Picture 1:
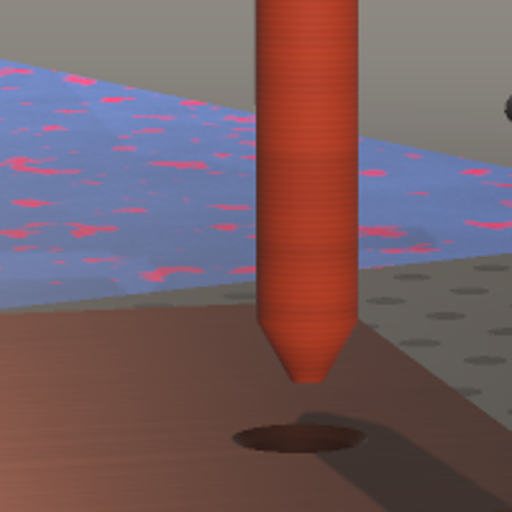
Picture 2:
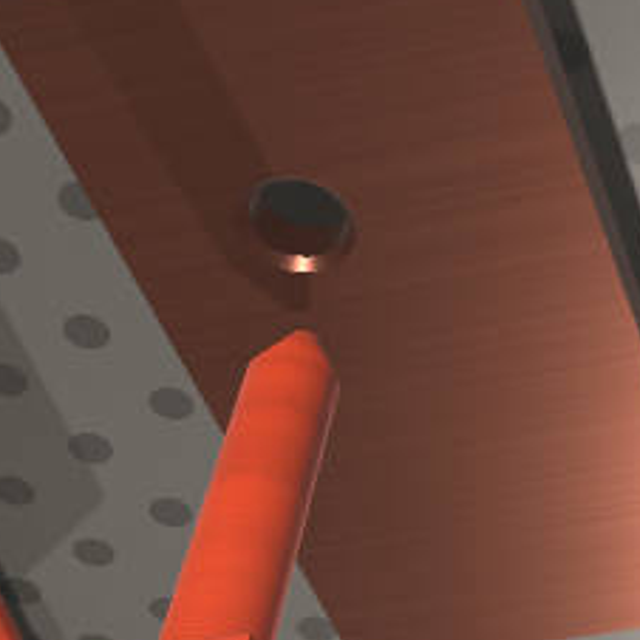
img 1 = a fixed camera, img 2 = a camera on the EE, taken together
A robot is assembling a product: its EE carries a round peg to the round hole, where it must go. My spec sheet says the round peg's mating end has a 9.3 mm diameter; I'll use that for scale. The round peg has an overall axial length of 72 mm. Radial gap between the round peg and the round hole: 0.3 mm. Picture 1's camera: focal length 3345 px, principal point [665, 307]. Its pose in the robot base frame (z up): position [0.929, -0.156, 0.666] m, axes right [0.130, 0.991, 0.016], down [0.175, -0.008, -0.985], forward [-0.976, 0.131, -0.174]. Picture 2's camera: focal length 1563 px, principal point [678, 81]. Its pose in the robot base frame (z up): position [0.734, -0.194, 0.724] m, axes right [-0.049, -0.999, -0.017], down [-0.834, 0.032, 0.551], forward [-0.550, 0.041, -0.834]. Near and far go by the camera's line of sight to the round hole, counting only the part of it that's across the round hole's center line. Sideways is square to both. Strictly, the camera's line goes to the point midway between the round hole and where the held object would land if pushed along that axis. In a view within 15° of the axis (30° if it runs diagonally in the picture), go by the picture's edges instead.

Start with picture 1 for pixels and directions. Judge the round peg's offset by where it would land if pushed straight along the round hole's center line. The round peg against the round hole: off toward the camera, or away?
away
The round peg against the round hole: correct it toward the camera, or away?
toward the camera
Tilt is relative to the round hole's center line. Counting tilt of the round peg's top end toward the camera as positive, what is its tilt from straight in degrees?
-2.7°
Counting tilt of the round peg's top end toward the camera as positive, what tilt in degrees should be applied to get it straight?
2.7°
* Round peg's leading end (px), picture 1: [307, 380]
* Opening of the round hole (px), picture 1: [300, 438]
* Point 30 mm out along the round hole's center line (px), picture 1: [298, 100]
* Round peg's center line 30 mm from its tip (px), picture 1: [306, 54]
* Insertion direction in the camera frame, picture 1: [-0.02, 0.98, 0.17]
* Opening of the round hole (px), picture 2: [296, 225]
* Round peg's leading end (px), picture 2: [304, 341]
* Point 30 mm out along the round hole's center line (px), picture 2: [216, 450]
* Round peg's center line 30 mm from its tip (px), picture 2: [232, 589]
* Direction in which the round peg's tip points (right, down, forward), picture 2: [0.02, -0.59, 0.81]
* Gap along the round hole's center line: 3 mm
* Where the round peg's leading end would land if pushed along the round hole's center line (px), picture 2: [309, 324]
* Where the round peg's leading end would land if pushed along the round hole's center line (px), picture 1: [307, 407]
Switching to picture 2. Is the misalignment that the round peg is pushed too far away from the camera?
Yes
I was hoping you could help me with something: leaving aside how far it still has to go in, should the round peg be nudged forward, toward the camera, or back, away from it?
forward
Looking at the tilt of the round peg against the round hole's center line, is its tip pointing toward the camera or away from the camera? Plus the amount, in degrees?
Toward, 2.5 degrees
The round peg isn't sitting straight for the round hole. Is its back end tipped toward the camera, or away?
Away
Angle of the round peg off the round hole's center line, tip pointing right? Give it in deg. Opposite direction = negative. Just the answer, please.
-0.9
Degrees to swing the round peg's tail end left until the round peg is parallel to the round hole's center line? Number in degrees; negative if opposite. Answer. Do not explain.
0.9
